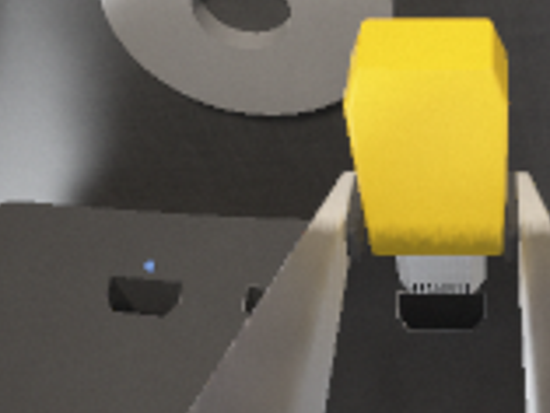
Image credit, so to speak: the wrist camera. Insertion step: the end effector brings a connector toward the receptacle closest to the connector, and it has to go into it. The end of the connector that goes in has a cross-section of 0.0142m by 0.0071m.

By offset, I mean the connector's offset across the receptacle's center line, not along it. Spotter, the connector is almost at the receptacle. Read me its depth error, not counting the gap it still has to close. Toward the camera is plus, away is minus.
-3.5 mm
